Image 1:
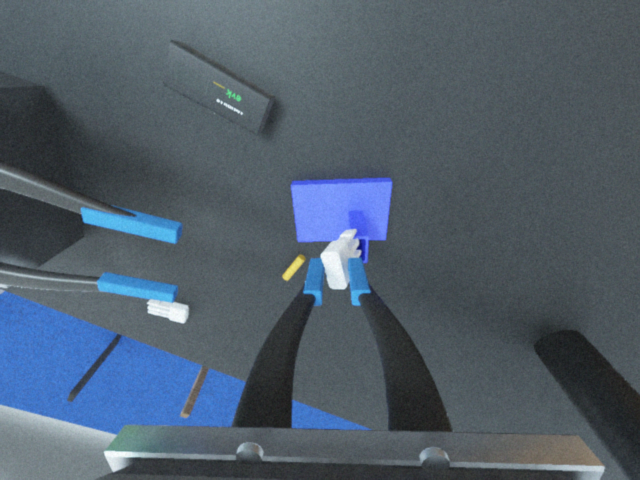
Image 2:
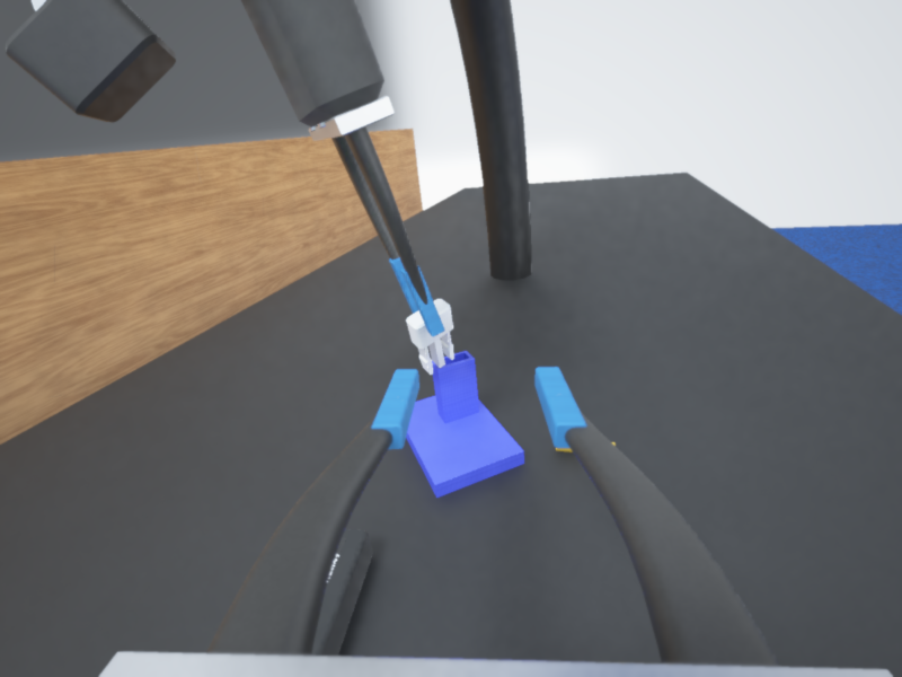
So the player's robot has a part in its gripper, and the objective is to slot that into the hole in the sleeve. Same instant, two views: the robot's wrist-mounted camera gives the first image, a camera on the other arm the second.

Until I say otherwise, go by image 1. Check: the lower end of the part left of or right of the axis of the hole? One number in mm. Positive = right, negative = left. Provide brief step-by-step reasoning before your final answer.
Tip at [353, 241], hole at [359, 250]
Gap along the axis ≈ 3.3 mm
Pushed straight in, it lands at [353, 238]
Its miss has a component of 4.8 px left
Scale that way ≈ 1.36 px/mm
Offset = 4.8 / 1.36 = 3.5 mm
Answer: -3.5
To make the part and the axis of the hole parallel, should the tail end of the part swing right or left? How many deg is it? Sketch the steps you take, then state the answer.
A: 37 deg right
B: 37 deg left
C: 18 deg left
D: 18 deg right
Tip at [353, 241]
30 mm back along its center line: [340, 260]
If it were straight, that would be at [356, 268]
The difference has a component of 15.1 px left
At about 1.62 px/mm, that's 15.1 / 1.62 = 9.3 mm
Its tail end leans asin(9.3 / 30) = 18° that way, so its tip points right
Answer: D
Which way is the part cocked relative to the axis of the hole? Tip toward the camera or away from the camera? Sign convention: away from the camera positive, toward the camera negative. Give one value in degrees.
+12
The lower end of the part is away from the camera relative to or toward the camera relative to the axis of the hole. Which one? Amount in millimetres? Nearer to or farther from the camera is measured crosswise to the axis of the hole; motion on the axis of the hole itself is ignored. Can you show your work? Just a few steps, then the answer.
Image 1: tip at [353, 241], hole at [359, 250]
Image 2: tip at [438, 362], hole at [452, 359]
Let g be the gap along the axis, d the offset away from image 1's camera, and s the offset to the right in image 1
s ≈ -3.5 mm
In image 1 it looks -7.3 mm out along the axis: 0.6 g + 0.8 d + 0.01 s = -7.3
In image 2 it looks -1.1 mm out along the axis: 0.88 g + 0.22 d + 0.43 s = -1.1
Solving: g = 3.4 mm, d = -11.6 mm
Answer: Toward, 11.6 mm
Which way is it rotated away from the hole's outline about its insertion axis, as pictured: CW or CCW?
CCW
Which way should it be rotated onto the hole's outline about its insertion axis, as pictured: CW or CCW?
CW
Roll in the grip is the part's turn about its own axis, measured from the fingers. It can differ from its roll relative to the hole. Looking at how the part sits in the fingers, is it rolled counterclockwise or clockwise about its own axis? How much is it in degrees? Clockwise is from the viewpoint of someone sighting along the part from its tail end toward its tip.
Counterclockwise, 13 deg
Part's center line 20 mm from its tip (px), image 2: [434, 341]
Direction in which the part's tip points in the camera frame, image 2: [0.11, 0.67, 0.74]
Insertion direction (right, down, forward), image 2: [0.10, 0.89, 0.44]
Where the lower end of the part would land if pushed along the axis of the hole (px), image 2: [439, 367]
